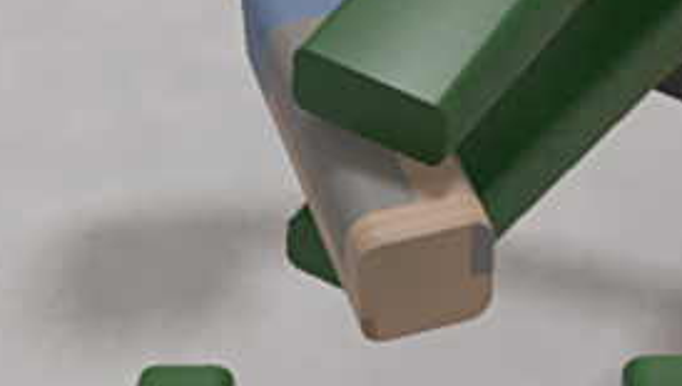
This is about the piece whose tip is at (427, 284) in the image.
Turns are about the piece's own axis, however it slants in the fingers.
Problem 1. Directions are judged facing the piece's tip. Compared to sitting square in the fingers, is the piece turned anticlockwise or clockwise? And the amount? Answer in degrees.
5.3° anticlockwise

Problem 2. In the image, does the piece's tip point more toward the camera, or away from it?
toward

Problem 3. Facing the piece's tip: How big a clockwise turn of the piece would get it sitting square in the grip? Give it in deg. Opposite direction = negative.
5.3

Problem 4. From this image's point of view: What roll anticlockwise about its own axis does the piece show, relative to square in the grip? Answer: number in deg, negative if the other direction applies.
5.3

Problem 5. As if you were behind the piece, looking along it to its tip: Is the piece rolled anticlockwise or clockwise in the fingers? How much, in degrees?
5.3° clockwise
